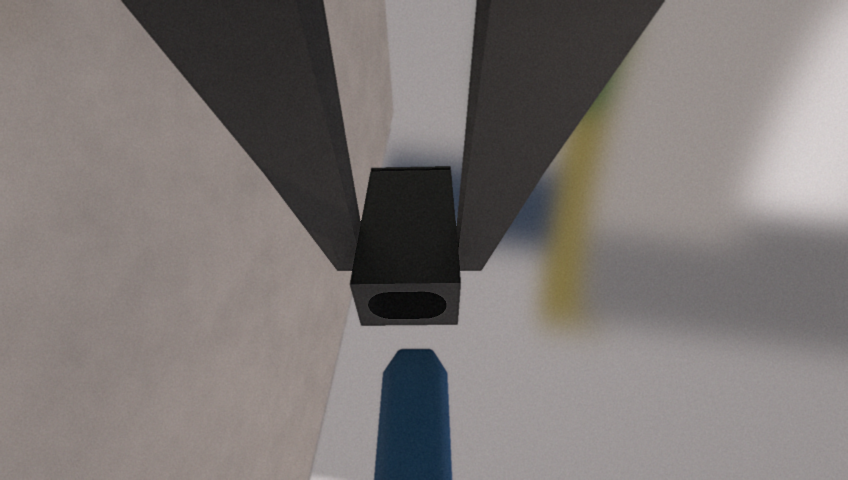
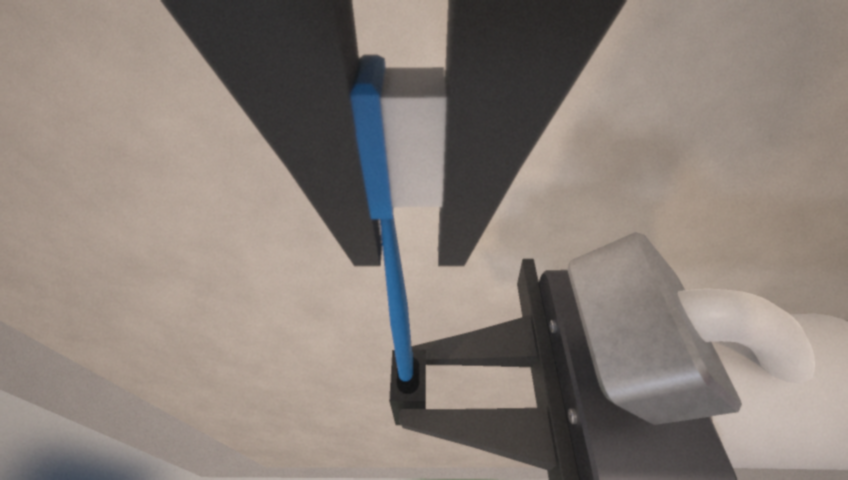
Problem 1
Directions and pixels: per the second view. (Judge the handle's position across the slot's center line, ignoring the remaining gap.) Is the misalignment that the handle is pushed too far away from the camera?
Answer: No
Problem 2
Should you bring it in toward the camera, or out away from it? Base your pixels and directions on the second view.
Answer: Out away from it
